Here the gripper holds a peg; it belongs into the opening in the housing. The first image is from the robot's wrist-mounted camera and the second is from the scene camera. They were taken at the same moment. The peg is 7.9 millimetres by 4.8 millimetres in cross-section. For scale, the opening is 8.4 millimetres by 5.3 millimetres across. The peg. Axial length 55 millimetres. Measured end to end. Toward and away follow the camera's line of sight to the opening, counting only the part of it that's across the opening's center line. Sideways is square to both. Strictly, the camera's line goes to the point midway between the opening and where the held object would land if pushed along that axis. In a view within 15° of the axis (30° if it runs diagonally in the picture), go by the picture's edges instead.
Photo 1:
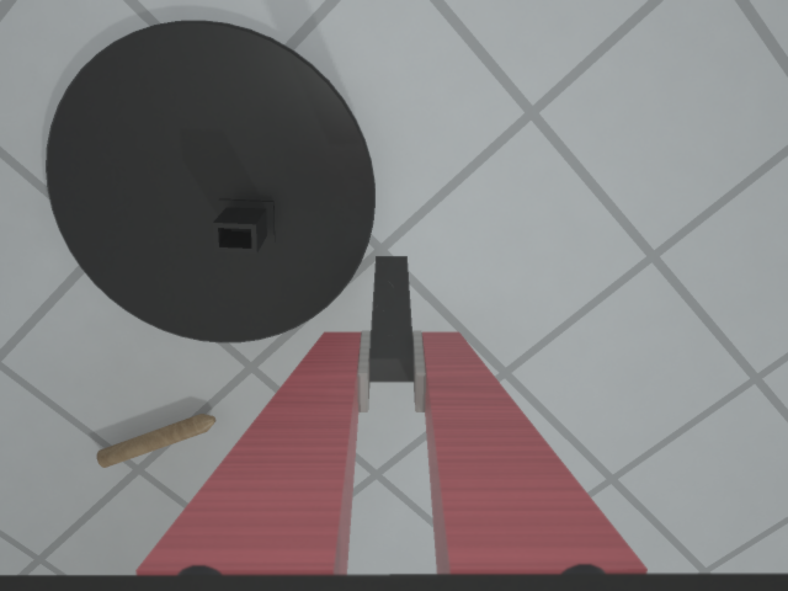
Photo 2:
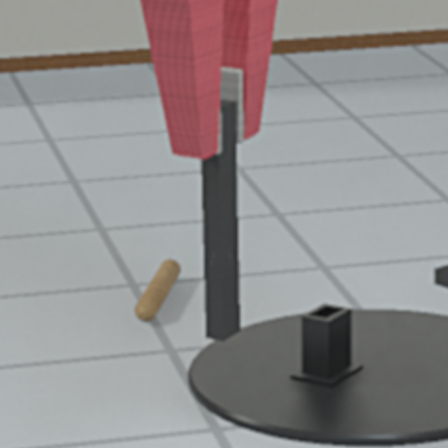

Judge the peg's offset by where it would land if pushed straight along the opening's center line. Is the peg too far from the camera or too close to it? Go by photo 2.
Too close to the camera, by 32.1 mm.
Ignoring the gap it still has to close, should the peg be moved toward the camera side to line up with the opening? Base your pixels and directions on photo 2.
No
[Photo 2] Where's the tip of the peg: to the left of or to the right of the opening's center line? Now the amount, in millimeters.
24.6 mm left
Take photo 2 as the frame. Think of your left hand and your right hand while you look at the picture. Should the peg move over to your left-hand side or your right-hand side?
It should move over to the right-hand side.
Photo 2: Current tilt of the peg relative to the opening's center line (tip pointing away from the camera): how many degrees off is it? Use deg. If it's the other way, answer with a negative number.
0
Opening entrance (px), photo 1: (235, 238)
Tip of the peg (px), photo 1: (391, 265)
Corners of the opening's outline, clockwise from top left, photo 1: (218, 227), (251, 229), (251, 248), (219, 247)
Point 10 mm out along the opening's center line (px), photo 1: (226, 250)
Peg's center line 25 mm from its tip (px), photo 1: (391, 304)
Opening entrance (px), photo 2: (326, 311)
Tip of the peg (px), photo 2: (223, 334)
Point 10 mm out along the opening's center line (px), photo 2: (326, 273)
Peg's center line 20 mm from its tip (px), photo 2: (221, 252)
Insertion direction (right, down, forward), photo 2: [0.01, 0.95, 0.32]
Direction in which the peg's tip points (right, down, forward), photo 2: [0.01, 0.95, 0.32]
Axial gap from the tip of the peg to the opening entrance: 6.1 mm
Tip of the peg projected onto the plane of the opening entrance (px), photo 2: (223, 359)
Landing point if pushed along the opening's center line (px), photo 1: (391, 257)
